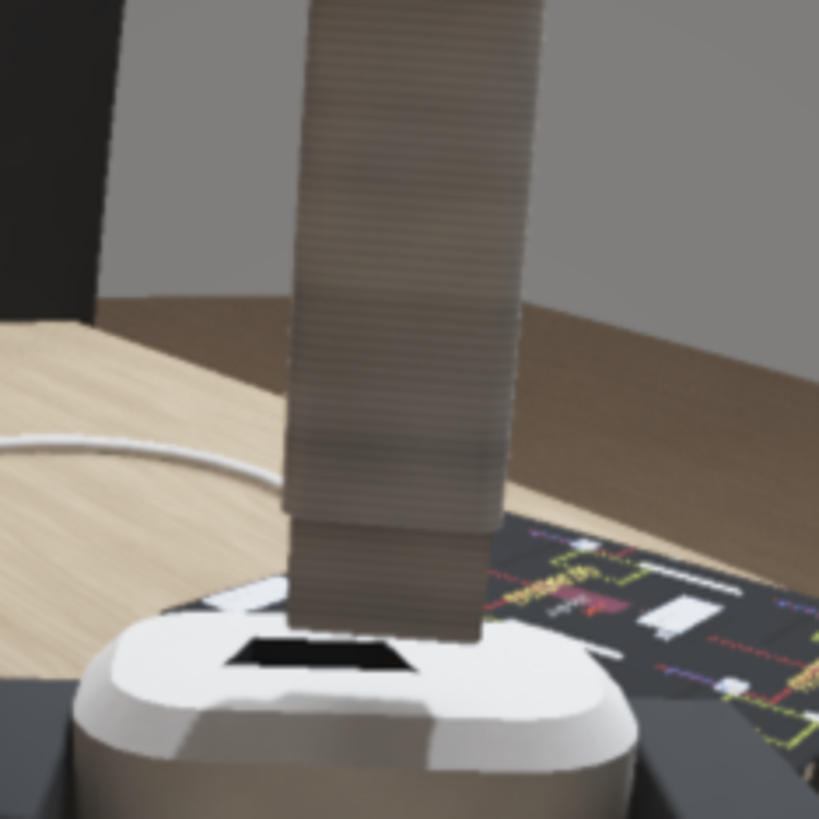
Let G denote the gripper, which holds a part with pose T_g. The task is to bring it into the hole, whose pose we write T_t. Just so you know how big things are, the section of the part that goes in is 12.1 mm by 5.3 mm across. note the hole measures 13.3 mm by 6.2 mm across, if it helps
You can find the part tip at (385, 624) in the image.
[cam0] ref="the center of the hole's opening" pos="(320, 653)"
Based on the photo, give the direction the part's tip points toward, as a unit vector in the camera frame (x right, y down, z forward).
[-0.07, 0.94, 0.32]

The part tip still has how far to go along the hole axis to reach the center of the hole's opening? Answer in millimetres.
5 mm

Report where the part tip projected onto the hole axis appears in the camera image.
(323, 584)

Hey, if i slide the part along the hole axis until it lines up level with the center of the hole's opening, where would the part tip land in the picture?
(381, 697)

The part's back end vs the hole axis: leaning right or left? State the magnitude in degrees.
Right, 1 degree

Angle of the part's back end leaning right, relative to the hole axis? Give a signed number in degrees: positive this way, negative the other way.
1

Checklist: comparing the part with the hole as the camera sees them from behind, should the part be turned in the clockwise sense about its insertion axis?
No

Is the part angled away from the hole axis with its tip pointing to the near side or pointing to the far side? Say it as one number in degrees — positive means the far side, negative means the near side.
1

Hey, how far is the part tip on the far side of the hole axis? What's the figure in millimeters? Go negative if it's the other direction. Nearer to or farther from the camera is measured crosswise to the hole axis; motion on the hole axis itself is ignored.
-8

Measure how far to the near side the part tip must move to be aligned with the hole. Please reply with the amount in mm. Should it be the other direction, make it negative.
-8
